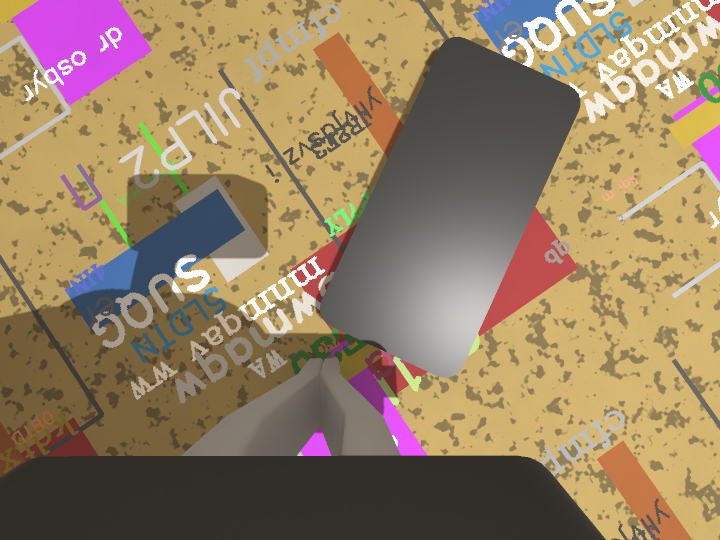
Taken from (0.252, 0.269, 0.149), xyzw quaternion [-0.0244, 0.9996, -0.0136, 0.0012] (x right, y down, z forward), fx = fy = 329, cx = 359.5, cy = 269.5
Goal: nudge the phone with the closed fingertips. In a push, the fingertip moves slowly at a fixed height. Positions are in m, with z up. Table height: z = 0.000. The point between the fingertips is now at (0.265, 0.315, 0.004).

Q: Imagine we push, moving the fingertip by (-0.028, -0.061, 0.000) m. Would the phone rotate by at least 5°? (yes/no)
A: yes

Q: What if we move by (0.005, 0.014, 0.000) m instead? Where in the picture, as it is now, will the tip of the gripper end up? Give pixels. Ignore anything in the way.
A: (310, 415)

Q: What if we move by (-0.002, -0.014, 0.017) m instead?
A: (326, 362)
